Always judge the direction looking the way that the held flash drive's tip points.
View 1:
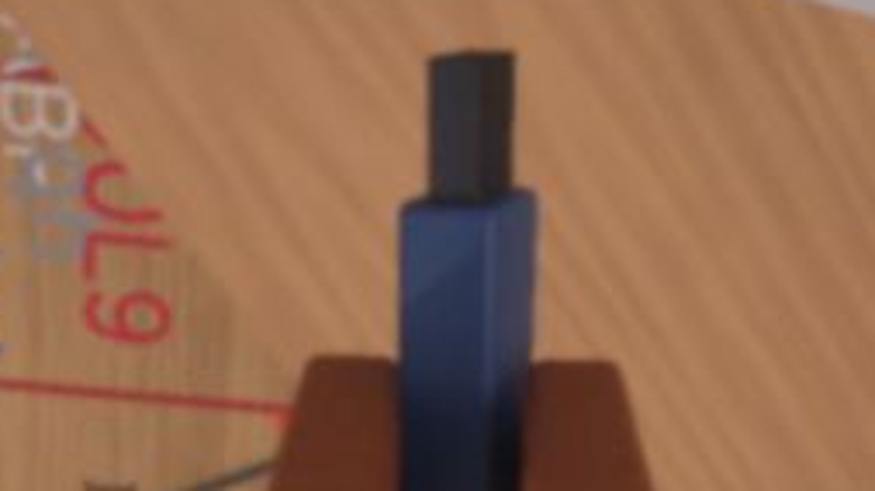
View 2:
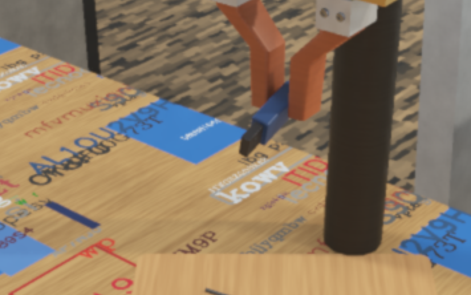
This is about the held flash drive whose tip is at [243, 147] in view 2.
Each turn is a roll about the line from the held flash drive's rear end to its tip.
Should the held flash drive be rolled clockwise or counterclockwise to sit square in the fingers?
Clockwise
